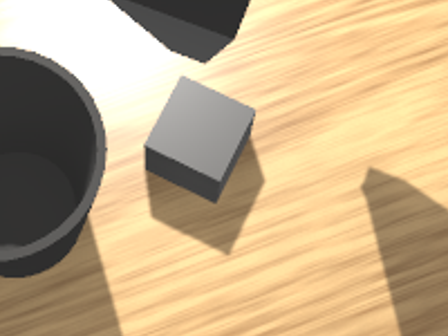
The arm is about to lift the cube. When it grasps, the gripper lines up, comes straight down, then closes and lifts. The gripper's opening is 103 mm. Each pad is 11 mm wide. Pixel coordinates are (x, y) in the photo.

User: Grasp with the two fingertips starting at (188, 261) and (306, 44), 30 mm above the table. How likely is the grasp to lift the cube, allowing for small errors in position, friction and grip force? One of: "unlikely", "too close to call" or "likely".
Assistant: too close to call
